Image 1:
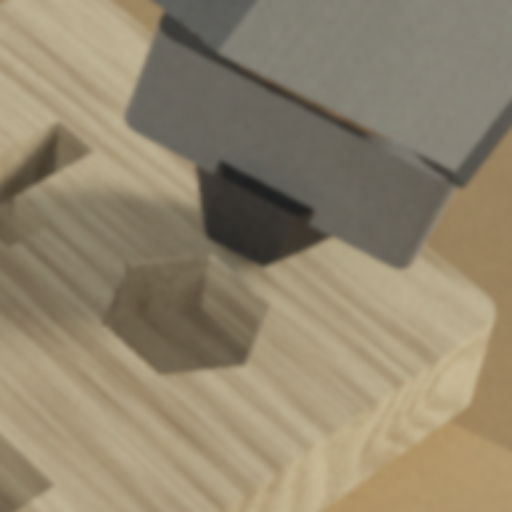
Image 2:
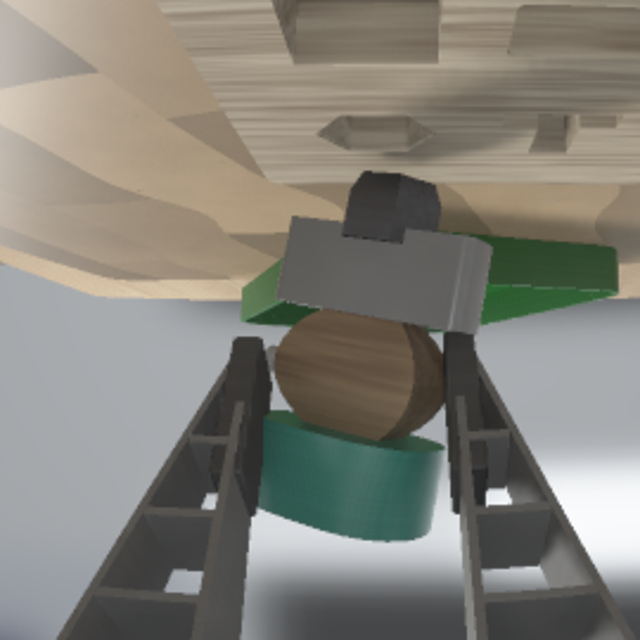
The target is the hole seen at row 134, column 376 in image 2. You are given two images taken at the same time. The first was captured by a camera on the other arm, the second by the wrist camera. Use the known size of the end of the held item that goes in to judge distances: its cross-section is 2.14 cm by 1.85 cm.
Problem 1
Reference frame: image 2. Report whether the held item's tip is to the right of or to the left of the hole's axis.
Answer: Right
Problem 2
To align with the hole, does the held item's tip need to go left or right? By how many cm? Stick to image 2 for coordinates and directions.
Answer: 0.45 cm left
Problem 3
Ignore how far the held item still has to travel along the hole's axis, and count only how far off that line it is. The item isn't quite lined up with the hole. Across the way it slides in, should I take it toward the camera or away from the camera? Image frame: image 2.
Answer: toward
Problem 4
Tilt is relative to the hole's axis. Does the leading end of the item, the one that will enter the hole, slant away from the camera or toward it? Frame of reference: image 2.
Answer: toward
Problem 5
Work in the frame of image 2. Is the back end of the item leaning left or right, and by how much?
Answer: Left, 9.9°
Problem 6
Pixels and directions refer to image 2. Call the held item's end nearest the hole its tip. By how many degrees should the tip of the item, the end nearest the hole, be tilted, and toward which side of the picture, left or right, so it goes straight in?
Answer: 9.9° to the left
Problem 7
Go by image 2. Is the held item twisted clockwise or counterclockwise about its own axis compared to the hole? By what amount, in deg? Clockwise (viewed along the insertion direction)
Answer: 23.9 degrees counterclockwise
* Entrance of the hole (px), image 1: (185, 312)
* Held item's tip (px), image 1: (255, 218)
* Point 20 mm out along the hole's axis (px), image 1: (199, 206)
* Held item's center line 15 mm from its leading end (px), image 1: (289, 146)
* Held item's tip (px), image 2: (398, 181)
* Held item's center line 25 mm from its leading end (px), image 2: (375, 300)
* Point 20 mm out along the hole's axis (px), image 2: (374, 238)
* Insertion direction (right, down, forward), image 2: [0.01, -0.96, 0.27]
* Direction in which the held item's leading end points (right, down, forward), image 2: [0.18, -0.97, 0.18]
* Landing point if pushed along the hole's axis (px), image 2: (398, 159)
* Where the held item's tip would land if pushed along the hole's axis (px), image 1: (251, 242)
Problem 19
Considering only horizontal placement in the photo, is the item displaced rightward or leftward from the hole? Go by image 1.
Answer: It's displaced rightward.
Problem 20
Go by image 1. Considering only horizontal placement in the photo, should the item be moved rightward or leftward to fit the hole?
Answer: It should be moved leftward.
